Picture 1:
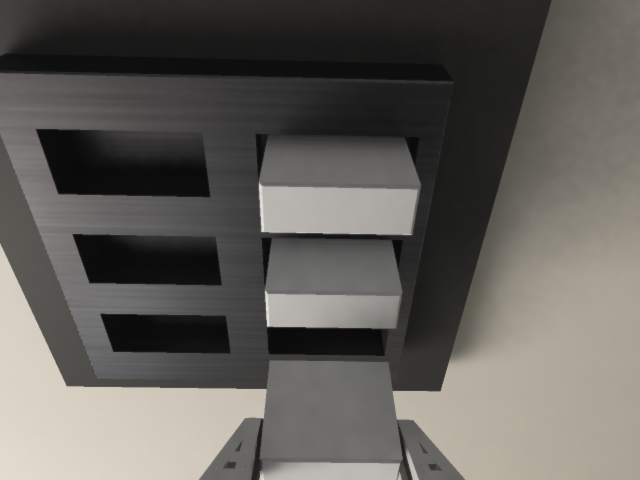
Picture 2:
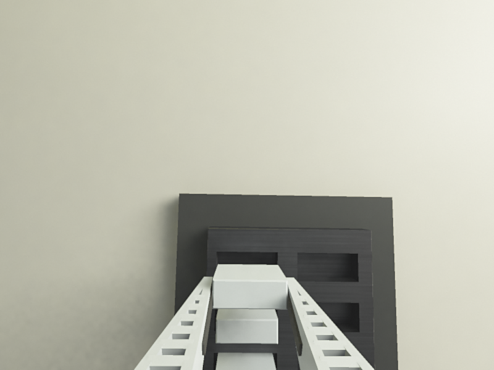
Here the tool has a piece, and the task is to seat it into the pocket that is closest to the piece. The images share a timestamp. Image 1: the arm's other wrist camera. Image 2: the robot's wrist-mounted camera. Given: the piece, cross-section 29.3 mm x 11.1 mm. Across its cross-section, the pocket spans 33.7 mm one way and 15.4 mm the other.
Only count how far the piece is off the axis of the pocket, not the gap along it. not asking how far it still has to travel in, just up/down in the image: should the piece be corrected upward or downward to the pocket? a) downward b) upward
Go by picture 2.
b

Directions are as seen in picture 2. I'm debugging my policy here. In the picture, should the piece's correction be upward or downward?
Upward
